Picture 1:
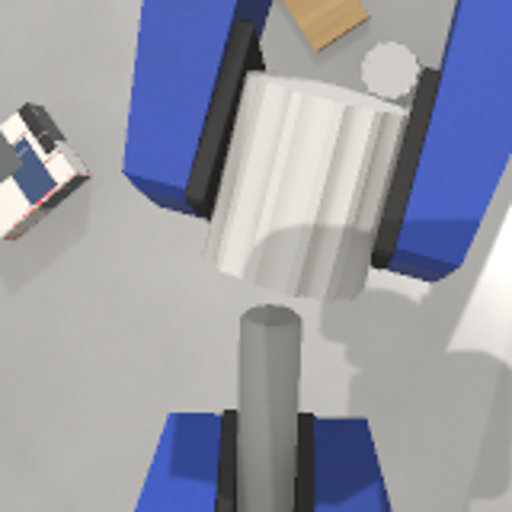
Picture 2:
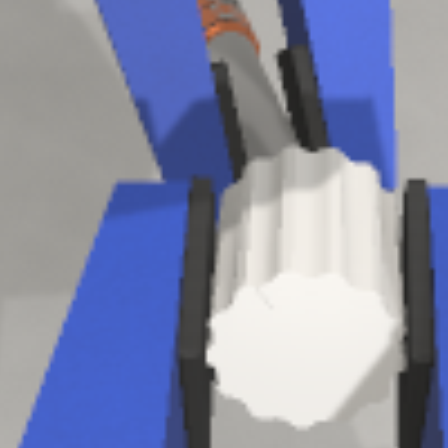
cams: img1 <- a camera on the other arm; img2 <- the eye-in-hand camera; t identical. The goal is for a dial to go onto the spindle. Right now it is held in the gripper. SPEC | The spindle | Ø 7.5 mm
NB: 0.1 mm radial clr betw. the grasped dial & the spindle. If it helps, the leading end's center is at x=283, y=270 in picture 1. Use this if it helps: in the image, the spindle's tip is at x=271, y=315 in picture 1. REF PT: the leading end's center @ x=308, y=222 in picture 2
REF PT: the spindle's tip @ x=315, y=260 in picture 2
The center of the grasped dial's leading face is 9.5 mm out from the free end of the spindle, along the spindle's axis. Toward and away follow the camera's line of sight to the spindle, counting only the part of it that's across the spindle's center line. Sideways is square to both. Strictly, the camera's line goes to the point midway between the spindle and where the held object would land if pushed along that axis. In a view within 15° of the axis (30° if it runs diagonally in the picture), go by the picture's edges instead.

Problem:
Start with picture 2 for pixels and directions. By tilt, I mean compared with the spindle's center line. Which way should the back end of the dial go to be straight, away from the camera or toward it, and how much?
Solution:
Toward the camera, 3.5 degrees.
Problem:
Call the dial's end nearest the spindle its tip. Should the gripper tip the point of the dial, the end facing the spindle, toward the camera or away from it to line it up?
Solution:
Away from it
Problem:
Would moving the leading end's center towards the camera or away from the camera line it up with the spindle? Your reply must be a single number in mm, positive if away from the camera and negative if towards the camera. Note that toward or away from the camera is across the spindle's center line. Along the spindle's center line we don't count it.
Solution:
10
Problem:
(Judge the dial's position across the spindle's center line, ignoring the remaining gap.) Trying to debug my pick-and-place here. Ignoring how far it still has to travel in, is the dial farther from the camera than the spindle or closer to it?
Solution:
Closer
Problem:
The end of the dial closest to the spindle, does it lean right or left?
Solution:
It leans right.
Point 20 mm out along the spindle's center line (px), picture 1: x=275, y=151
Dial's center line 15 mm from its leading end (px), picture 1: x=318, y=135
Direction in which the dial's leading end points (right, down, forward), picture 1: [-0.23, 0.93, 0.29]
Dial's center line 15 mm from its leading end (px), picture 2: x=306, y=318
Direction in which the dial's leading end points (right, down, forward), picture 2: [0.05, -0.47, 0.88]
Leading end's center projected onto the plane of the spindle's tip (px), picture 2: x=290, y=181
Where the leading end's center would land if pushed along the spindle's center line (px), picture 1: x=280, y=351
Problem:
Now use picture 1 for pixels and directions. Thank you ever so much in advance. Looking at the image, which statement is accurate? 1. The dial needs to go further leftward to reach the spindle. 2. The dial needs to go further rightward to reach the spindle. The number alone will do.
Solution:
1
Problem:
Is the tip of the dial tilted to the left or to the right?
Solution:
The tip is tilted to the left.
